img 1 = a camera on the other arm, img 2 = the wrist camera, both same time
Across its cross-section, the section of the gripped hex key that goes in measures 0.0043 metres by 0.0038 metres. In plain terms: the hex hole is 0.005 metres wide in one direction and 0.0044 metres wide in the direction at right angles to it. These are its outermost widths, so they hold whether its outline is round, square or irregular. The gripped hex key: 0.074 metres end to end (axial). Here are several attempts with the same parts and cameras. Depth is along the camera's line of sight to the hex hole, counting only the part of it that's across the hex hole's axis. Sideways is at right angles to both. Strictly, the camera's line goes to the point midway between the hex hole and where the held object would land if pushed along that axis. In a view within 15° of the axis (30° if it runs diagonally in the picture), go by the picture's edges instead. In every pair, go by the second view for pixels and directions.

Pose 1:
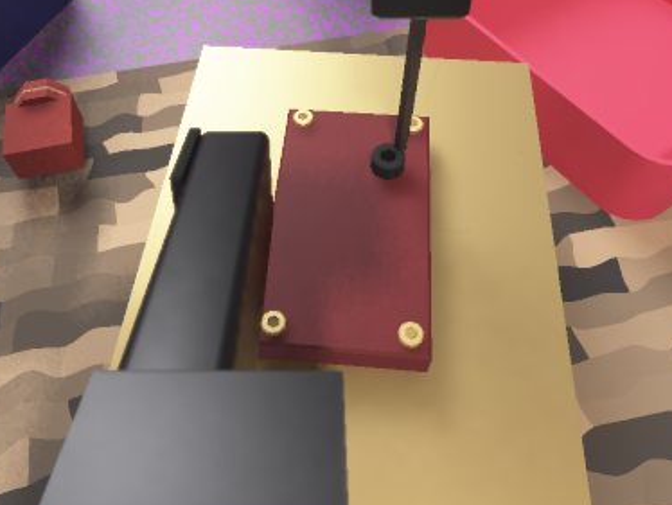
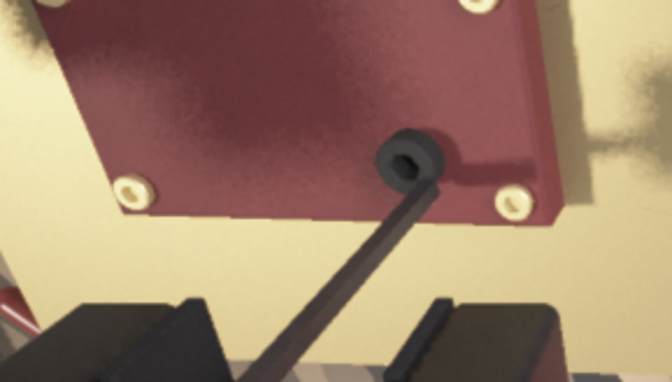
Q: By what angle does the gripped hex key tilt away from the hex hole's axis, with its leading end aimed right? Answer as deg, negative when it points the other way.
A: -1
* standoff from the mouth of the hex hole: 0 mm

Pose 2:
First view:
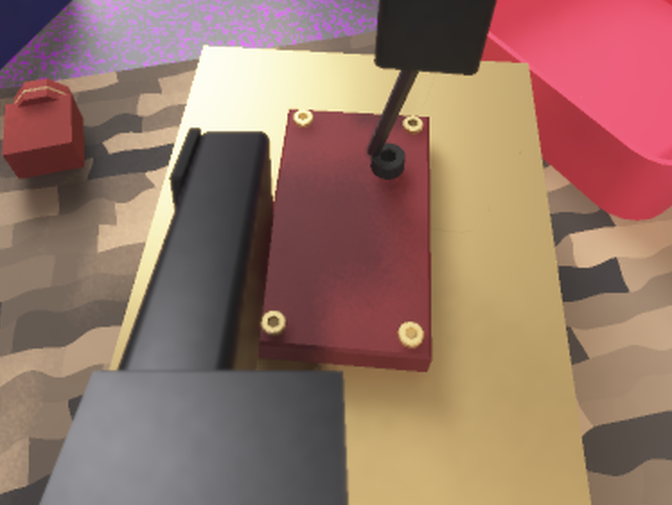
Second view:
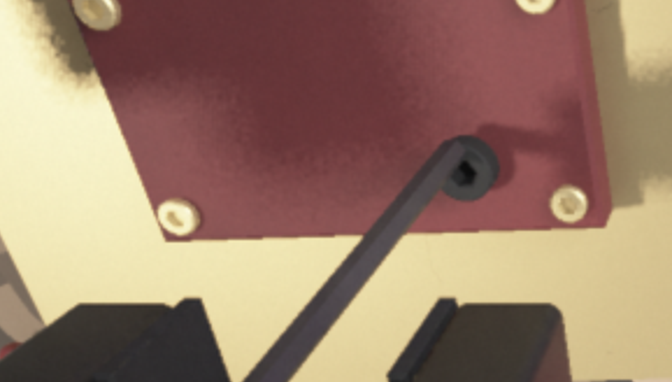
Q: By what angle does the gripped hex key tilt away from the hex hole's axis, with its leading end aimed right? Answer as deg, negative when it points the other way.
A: 8
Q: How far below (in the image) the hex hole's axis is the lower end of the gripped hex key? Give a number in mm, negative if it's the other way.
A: -5
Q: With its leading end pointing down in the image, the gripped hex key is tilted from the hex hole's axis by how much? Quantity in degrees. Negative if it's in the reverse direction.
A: -10
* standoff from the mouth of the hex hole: 1 mm

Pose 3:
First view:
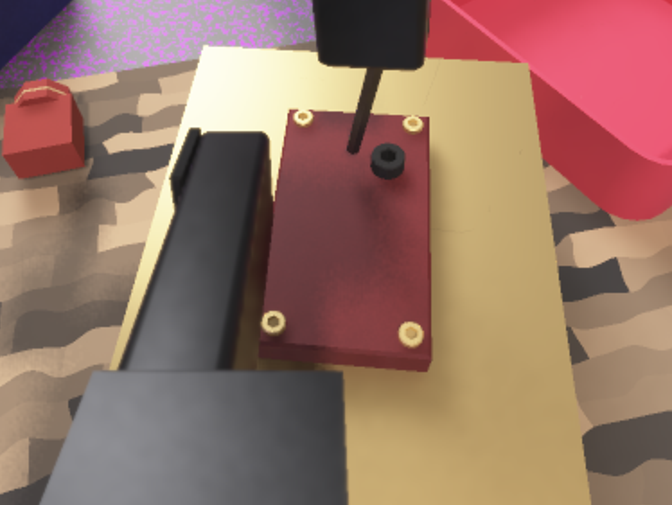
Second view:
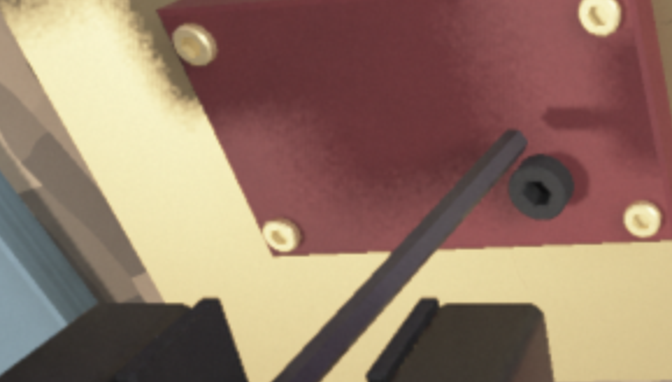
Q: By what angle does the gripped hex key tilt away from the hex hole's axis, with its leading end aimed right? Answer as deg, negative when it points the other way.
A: 2
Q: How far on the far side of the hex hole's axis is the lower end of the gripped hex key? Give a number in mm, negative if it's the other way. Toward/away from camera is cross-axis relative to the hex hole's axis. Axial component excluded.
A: -7
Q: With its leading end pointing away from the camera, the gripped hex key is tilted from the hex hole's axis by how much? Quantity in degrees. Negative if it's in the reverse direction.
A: -12
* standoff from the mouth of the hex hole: 2 mm

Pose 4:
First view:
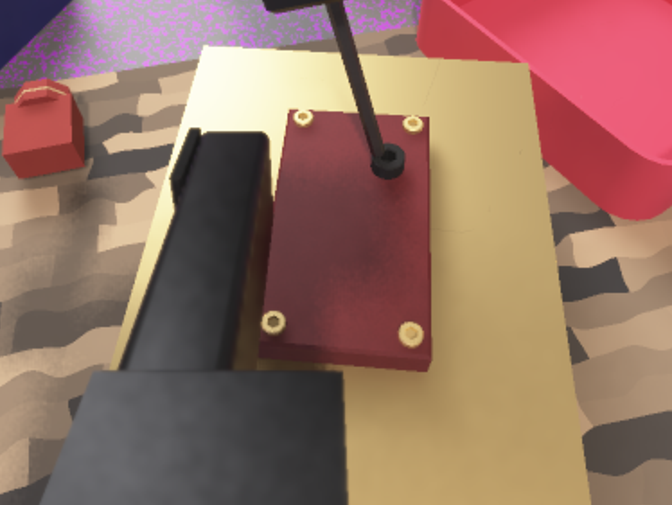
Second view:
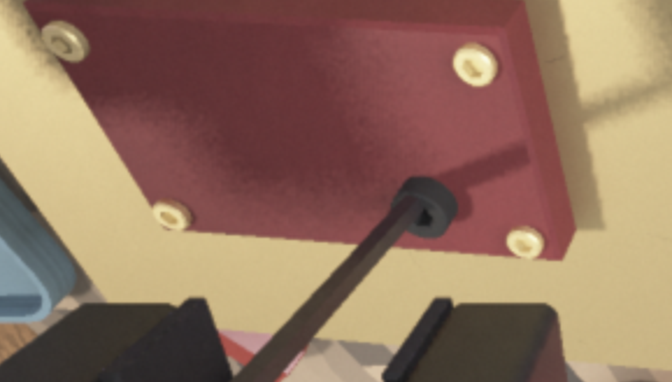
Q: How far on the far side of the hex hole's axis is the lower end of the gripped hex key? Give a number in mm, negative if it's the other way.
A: -2
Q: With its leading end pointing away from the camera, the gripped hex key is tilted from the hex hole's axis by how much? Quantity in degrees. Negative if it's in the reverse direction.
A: 18
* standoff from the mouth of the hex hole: 1 mm

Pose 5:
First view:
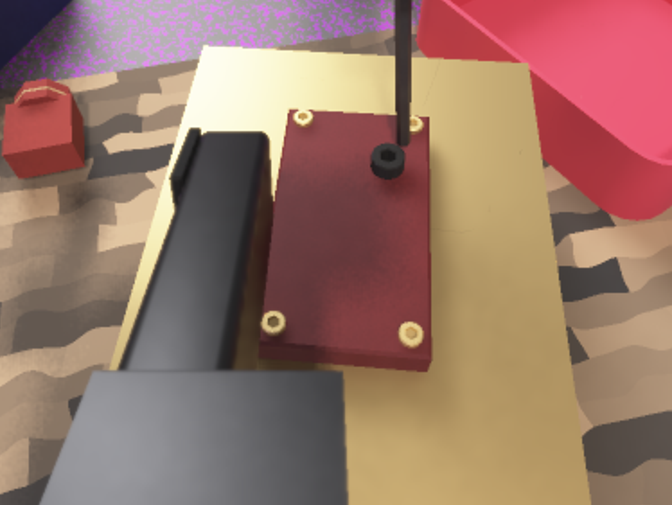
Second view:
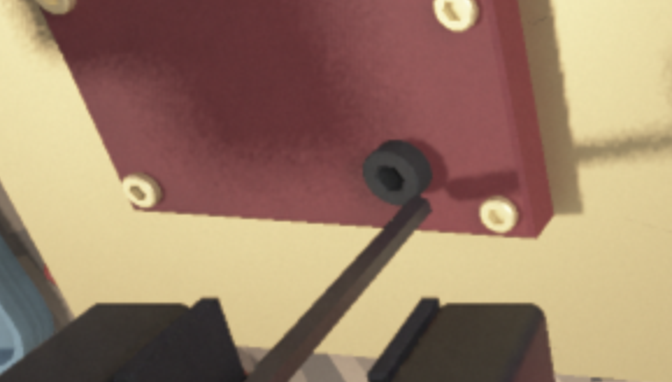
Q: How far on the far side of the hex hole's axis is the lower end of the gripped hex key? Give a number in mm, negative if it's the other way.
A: -1
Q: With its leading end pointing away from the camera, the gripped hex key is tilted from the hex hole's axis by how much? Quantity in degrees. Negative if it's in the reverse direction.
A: 10
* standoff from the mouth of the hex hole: 0 mm
